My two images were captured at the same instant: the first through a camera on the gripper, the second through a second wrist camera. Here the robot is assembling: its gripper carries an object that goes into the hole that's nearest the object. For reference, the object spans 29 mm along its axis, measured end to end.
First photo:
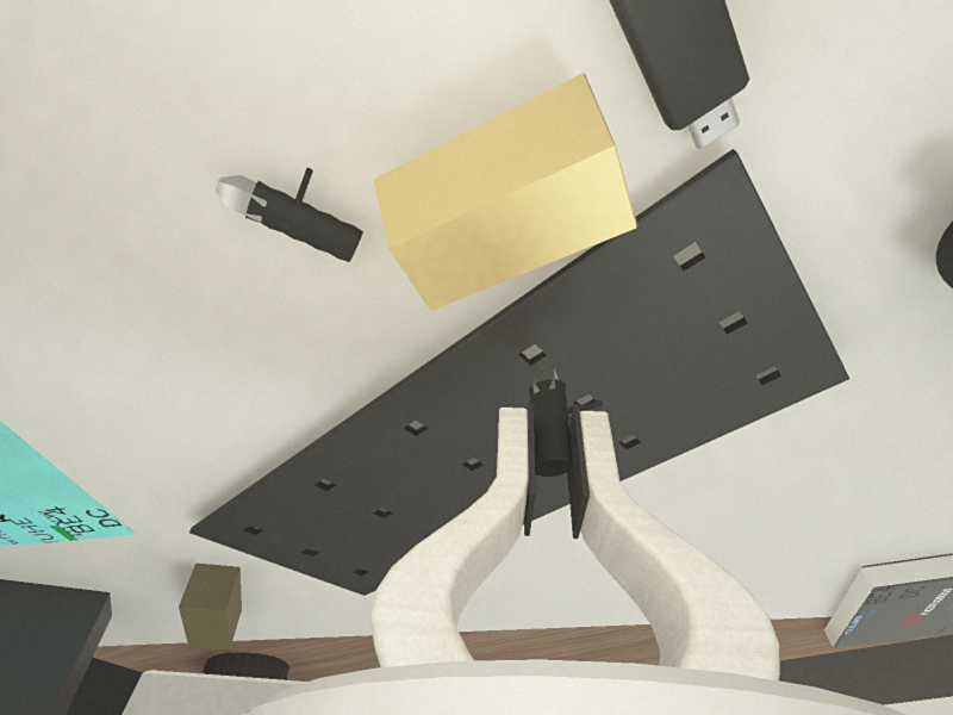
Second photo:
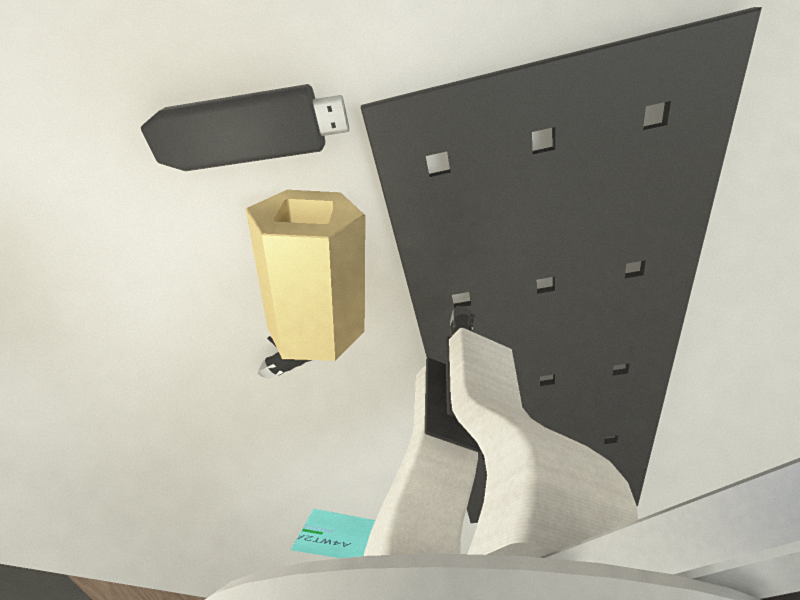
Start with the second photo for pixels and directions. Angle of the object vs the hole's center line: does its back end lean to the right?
No
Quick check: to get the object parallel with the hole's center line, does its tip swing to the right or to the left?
Left
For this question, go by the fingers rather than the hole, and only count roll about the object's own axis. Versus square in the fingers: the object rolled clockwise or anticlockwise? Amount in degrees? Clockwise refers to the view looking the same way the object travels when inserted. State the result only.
22.2° anticlockwise
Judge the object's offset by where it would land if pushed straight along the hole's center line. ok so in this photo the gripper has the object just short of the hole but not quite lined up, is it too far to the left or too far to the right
too far to the left
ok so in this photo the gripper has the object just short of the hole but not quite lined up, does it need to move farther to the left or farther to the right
farther to the right
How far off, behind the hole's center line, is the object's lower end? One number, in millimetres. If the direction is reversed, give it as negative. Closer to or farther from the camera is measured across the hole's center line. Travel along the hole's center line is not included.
-3.5
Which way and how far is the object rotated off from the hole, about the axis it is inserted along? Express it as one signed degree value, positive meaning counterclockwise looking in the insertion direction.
-18.6°
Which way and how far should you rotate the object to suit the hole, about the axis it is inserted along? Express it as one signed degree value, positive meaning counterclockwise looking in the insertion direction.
+18.6°
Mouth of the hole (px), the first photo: (532, 355)
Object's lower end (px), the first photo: (545, 369)
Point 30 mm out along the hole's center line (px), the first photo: (549, 450)
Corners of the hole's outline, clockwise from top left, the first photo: (518, 354), (534, 344), (547, 355), (530, 365)
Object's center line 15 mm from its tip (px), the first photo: (548, 415)
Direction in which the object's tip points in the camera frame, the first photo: [0.06, -0.66, 0.74]
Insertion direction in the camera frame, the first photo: [-0.04, -0.68, 0.73]
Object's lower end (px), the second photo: (460, 309)
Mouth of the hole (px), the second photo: (461, 300)
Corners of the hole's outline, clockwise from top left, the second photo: (451, 295), (469, 291), (471, 305), (454, 308)
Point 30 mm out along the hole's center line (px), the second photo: (475, 372)
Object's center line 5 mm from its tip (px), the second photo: (460, 321)
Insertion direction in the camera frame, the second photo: [0.00, -0.61, 0.80]
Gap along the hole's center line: 8.3 mm
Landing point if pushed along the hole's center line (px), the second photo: (457, 291)
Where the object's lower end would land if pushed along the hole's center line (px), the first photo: (541, 346)
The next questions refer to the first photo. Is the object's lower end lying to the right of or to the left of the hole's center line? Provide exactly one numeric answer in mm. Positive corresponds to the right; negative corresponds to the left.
+2.6
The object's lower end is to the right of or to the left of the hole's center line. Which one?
Right
